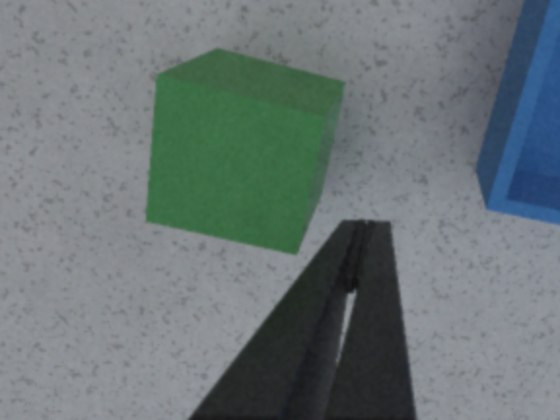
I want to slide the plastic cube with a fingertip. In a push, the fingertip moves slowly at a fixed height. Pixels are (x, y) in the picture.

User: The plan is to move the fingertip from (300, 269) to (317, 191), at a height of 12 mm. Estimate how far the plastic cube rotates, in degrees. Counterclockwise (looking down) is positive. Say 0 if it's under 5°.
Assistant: 20
